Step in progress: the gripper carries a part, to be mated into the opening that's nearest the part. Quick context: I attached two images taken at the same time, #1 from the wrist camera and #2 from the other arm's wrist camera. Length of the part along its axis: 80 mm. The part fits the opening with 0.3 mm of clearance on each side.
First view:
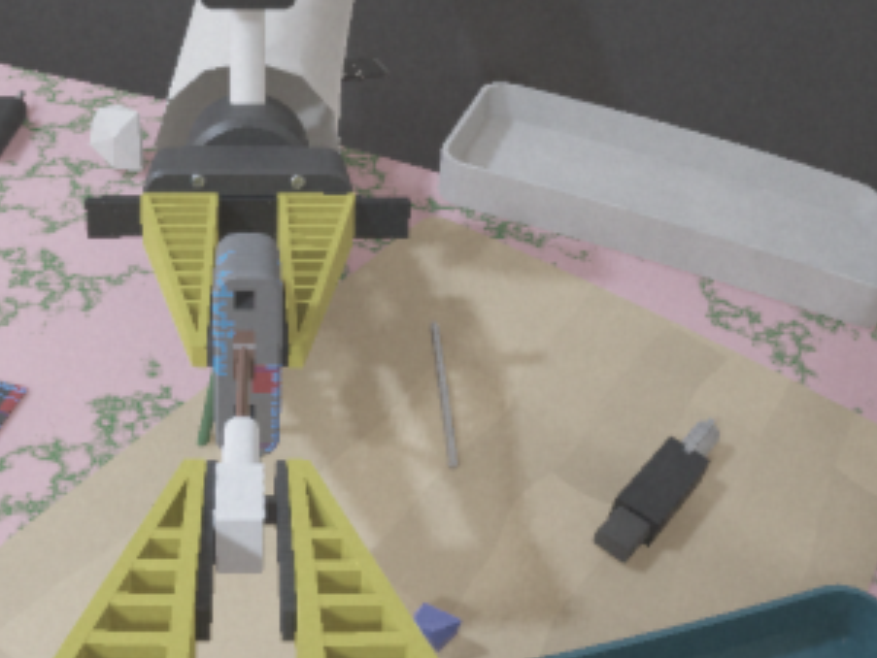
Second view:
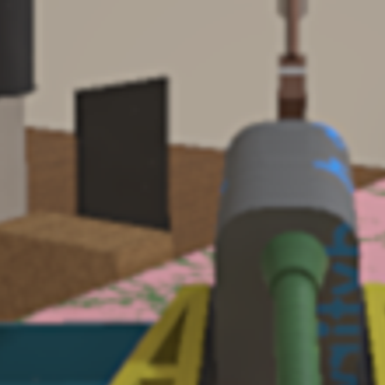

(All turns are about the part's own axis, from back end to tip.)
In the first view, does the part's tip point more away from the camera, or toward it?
away
